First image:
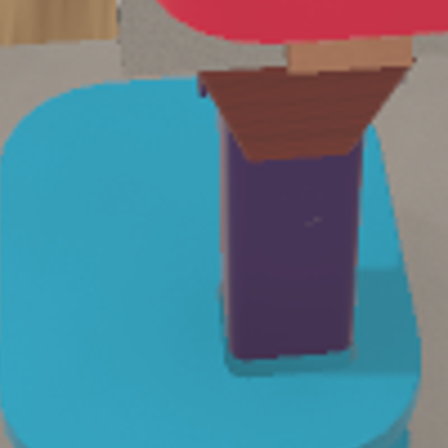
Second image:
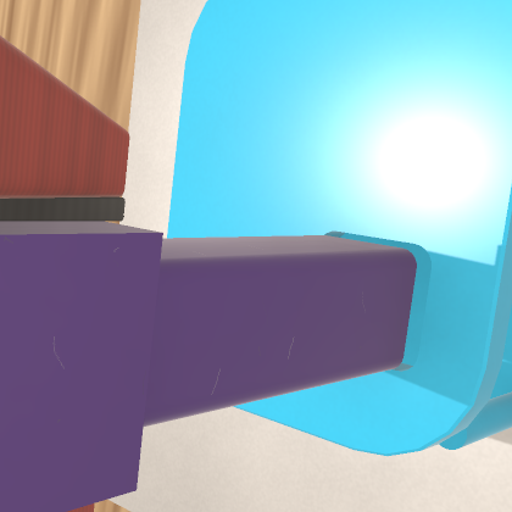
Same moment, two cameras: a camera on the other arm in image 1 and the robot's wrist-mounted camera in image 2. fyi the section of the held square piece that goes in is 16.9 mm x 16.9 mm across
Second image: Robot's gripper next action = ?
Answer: It's lined up and straight, so push it straight in.

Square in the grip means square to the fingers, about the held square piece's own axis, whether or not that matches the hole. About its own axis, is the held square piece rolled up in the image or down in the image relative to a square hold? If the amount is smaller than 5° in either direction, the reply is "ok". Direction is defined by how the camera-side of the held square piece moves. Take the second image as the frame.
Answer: ok

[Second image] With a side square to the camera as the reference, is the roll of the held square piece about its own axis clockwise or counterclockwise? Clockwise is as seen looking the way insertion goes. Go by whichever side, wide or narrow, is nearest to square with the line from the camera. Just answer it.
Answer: clockwise
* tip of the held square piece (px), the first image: [286, 307]
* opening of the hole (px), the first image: [285, 321]
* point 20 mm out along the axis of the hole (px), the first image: [287, 226]
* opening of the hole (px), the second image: [365, 299]
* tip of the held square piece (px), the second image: [354, 300]
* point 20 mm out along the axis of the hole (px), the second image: [284, 308]
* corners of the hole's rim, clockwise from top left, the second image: [319, 228], [434, 246], [415, 375], [304, 345]
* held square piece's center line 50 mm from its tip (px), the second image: [96, 330]
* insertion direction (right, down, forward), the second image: [0.73, -0.04, 0.69]
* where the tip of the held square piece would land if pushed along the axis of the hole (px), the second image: [365, 299]
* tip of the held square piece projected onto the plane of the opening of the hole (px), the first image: [285, 321]
